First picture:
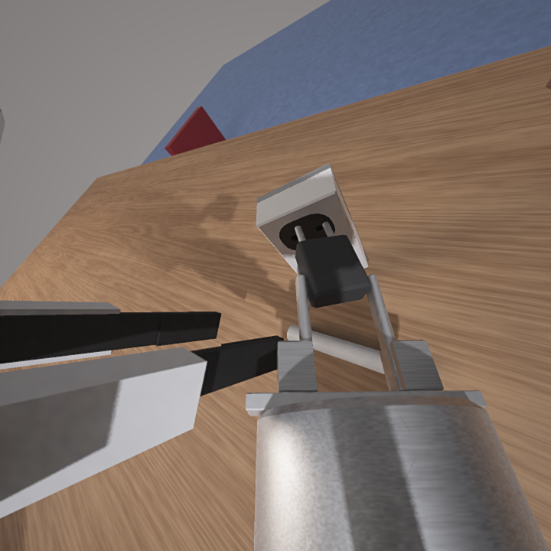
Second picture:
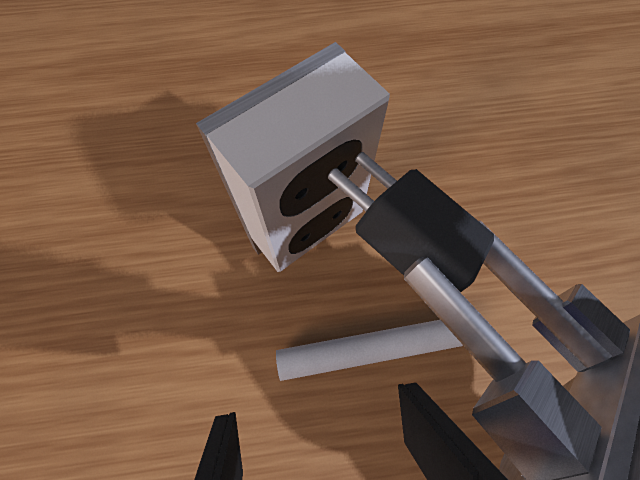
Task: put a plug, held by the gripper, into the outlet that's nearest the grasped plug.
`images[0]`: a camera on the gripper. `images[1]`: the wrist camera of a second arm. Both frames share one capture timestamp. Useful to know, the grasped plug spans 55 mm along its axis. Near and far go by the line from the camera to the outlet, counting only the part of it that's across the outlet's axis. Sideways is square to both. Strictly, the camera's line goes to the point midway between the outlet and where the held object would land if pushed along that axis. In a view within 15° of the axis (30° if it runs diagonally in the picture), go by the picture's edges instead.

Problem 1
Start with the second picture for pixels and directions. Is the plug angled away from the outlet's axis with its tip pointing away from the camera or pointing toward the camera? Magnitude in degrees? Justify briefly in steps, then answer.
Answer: If it were straight, the plug would be seen about 67° from end-on
It's seen about 78° from end-on
Its rear end leans 78 - 67 = 11° away from the camera, so its tip points toward the camera
Answer: Toward, 11 degrees
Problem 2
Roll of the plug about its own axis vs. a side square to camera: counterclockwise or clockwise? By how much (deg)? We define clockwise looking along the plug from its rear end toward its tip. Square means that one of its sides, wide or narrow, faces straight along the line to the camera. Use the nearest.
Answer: Counterclockwise, 33 degrees
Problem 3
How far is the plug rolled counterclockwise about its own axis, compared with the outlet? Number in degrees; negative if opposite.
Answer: -30
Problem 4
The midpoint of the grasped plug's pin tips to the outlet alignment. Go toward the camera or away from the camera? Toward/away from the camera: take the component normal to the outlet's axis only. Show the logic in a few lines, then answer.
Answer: The second picture: tip at (345, 163), outlet at (322, 180)
The first picture: tip at (311, 225), outlet at (306, 233)
Let g be the gap along the axis, d the offset away from the second picture's camera, and s the offset to the right in the second picture
s ≈ 10.1 mm
In the second picture it looks 1.3 mm out along the axis: 0.92 g + 0.4 d - 0.02 s = 1.3
In the first picture it looks 3.7 mm across the axis (right is positive): 0.66 d + 0.75 s = 3.7
Solving: g = 4.2 mm, d = -5.9 mm
Answer: Away
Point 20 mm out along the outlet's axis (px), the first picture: (309, 255)
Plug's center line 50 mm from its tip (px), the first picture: (338, 289)
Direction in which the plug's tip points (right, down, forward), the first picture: [-0.21, -0.81, 0.54]
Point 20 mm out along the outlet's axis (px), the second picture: (357, 218)
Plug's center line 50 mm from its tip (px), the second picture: (457, 260)
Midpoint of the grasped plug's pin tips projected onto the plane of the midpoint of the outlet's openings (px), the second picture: (338, 155)
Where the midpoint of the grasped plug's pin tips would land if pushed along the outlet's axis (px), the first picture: (311, 221)
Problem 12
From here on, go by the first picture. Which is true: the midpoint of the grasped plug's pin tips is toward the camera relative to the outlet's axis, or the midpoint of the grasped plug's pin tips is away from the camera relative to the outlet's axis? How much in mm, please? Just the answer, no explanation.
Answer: Toward, 11.0 mm
